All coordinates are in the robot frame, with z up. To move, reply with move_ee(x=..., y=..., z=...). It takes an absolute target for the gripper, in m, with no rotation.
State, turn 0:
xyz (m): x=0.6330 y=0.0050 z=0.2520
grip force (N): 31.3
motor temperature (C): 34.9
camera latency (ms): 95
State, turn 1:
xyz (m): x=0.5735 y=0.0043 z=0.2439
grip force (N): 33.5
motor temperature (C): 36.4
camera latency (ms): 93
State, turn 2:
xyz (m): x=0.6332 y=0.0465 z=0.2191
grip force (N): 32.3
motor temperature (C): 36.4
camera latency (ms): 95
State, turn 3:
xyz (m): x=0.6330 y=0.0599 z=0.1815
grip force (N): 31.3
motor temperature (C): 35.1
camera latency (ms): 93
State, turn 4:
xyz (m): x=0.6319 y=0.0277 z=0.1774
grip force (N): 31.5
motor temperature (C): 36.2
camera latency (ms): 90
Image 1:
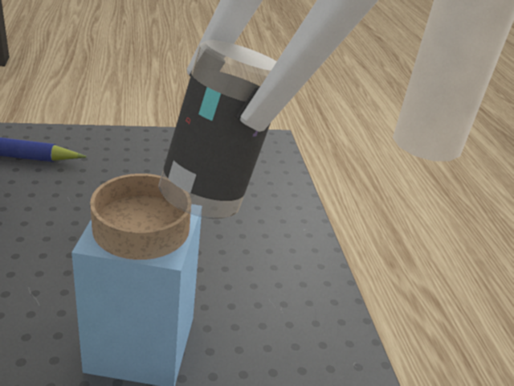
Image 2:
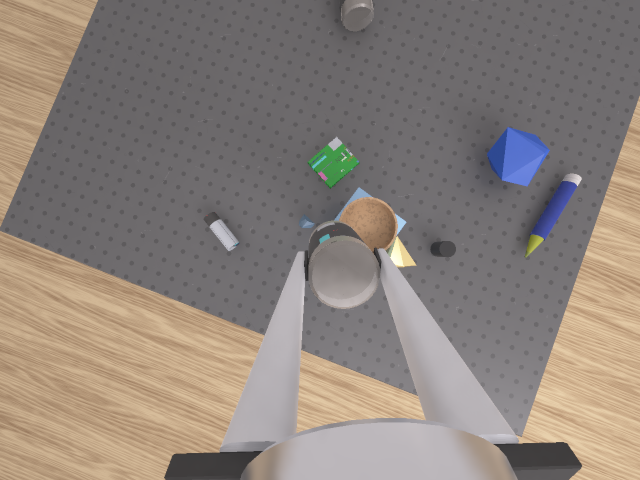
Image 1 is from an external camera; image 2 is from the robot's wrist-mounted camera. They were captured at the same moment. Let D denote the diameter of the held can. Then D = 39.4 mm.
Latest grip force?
31.5 N
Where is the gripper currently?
x=0.6319 y=0.0277 z=0.1774
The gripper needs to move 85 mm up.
move_ee(x=0.6319, y=0.0277, z=0.2624)
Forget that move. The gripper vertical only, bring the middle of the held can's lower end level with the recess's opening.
move_ee(x=0.6319, y=0.0277, z=0.1594)
